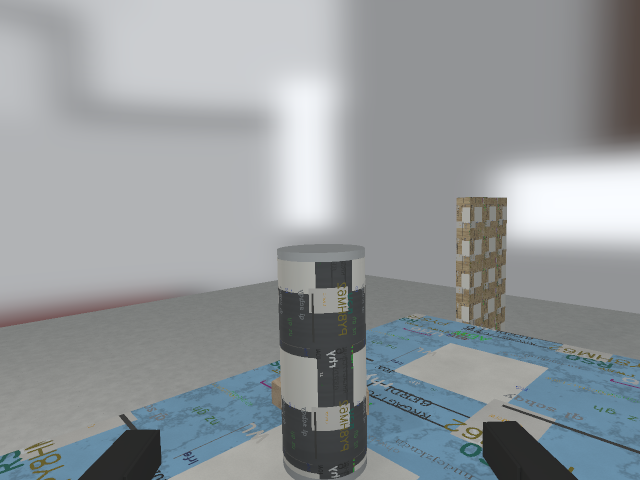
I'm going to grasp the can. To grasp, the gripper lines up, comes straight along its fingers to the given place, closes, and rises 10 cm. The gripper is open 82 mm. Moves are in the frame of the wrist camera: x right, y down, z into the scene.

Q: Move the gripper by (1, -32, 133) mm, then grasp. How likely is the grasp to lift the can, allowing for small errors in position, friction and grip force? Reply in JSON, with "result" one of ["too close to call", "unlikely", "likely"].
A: {"result": "too close to call"}

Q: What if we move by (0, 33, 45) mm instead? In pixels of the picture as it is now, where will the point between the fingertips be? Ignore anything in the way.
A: (321, 469)

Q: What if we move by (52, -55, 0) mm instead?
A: (524, 228)

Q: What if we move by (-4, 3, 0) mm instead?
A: (308, 453)

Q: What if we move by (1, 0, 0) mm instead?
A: (324, 442)
